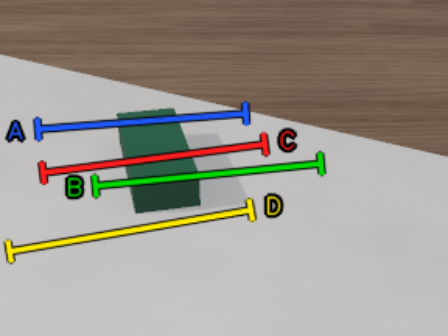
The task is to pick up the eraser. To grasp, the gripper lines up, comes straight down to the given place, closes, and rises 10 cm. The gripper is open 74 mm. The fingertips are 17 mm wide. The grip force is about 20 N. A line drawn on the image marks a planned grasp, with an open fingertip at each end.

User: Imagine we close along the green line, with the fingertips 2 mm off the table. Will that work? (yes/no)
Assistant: yes
